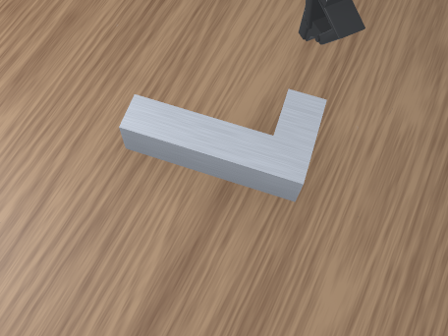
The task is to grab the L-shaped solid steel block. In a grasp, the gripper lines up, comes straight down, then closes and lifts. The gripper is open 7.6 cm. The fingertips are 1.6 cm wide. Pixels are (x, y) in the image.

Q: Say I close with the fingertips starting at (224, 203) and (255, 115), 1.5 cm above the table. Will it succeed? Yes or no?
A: Yes
